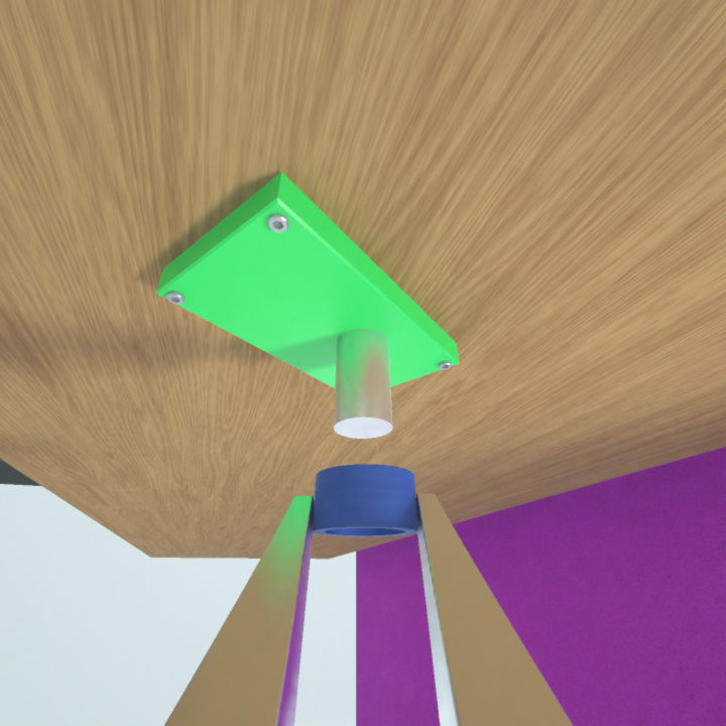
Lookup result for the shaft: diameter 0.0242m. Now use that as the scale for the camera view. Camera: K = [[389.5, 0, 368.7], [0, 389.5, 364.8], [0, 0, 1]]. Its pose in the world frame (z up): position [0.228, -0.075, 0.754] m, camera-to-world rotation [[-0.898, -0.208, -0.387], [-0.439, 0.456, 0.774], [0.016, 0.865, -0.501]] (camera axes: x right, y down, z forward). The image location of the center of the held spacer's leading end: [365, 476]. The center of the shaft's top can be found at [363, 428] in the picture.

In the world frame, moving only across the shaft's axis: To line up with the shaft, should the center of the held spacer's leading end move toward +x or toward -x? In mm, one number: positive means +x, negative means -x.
-8.2
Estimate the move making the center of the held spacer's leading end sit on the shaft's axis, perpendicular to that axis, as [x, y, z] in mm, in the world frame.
[-8.2, 18.3, 0.0]
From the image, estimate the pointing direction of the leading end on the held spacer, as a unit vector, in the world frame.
[0.00, -0.04, -1.00]
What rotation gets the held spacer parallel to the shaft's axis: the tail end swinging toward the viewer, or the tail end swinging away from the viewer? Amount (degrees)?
2° toward
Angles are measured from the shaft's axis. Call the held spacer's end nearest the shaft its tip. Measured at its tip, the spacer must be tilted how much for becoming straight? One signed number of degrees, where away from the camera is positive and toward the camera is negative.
+2°
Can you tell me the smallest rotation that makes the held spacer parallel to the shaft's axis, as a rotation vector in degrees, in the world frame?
[2, 0, 0]
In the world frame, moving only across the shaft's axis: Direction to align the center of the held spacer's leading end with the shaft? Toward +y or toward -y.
+y
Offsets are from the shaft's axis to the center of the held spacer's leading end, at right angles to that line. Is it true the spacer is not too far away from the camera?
Yes
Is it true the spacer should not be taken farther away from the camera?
No
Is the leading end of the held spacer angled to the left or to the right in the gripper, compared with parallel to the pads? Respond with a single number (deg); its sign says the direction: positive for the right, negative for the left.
1
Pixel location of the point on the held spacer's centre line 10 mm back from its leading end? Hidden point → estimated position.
[365, 507]
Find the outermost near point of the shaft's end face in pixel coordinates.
[363, 417]
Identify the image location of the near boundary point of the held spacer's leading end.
[365, 463]
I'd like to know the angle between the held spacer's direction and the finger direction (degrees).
29
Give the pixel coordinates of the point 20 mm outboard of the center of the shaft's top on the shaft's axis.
[363, 477]
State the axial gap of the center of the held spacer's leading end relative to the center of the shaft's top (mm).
24.4
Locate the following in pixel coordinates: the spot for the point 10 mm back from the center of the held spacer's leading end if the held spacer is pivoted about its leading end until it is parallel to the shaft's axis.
[365, 507]
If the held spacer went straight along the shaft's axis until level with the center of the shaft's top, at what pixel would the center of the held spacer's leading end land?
[364, 408]
